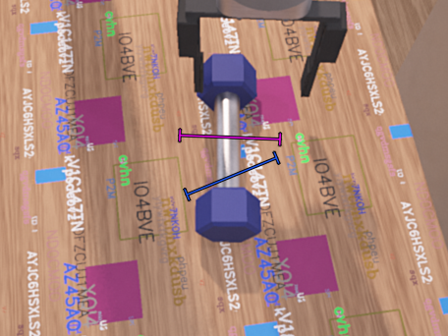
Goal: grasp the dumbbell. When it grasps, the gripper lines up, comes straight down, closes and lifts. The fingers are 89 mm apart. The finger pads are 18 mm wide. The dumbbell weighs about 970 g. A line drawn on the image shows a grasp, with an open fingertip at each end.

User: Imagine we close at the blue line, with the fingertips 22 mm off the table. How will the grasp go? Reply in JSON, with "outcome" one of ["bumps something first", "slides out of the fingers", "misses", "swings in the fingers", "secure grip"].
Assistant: {"outcome": "swings in the fingers"}
